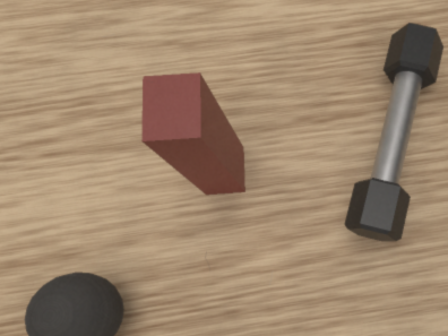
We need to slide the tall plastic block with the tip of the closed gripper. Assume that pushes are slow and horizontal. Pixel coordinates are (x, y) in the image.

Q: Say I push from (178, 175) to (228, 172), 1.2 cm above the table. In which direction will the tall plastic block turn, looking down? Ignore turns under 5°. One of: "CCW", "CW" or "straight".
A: CCW
